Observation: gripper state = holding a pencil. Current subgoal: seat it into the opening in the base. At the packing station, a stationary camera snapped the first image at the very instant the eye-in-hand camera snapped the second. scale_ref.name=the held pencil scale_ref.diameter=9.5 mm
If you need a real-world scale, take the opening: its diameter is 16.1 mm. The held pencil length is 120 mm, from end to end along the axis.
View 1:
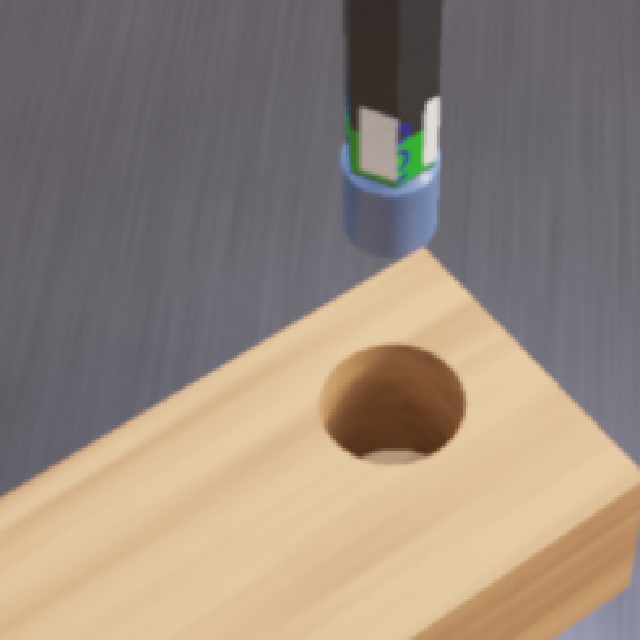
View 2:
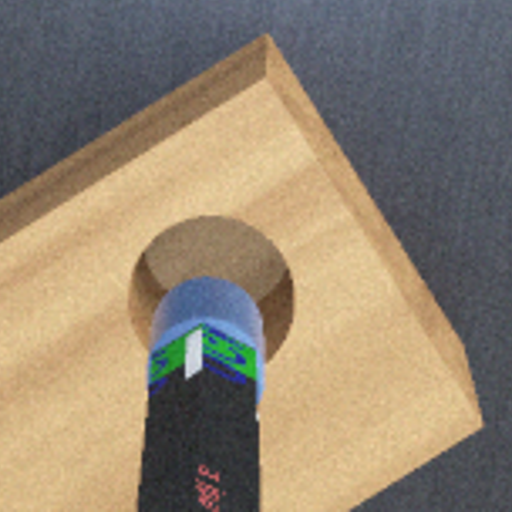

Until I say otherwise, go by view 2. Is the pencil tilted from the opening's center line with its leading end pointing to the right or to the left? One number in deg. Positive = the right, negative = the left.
-1

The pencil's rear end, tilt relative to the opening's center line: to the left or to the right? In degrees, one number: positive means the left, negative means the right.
-1

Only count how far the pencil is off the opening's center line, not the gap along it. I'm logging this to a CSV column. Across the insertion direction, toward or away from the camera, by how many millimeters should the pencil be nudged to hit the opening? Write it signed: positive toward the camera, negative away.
-5.0

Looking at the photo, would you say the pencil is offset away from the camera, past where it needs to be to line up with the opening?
No

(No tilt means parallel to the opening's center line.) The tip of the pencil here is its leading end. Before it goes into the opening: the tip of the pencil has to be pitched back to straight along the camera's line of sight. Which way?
Away from the lens

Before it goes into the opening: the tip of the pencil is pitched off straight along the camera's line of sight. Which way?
Toward the lens

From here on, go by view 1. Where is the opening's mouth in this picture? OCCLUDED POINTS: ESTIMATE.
(392, 403)

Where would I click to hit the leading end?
(389, 226)

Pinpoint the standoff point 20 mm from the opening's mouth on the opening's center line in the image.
(390, 292)

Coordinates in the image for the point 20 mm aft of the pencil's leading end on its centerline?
(391, 96)

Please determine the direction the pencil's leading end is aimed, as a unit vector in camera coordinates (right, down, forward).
[-0.03, 0.60, 0.80]

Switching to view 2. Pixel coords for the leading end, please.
(207, 328)

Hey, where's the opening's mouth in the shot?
(211, 299)

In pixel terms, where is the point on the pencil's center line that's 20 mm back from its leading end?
(203, 421)

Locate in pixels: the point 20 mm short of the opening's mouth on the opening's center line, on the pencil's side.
(204, 370)

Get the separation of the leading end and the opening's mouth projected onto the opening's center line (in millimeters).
24.6 mm

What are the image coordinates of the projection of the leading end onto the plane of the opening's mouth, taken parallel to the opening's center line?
(215, 246)

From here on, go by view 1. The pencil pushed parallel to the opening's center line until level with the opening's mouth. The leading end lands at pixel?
(392, 365)
